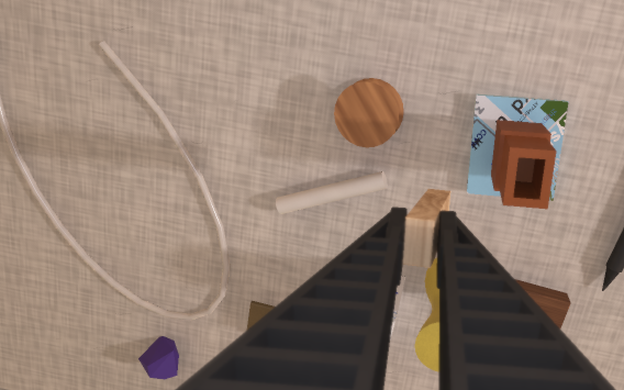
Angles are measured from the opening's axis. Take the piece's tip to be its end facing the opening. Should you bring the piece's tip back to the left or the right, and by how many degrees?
The left, 3°

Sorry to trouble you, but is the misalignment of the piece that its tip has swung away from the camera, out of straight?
Yes

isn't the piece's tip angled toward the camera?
no

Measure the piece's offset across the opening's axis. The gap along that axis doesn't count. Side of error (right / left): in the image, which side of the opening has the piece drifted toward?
Left

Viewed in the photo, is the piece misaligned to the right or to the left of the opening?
Left

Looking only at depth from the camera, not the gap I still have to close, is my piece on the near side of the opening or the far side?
It's on the far side.

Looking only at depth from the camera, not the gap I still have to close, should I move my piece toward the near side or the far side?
Toward the near side.
